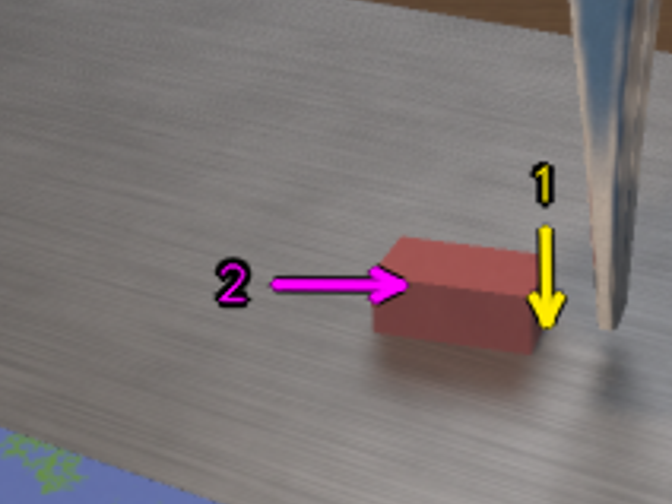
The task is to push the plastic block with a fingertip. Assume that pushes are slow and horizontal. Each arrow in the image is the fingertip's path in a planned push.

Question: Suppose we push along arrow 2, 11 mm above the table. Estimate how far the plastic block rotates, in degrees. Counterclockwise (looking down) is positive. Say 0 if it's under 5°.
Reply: 0
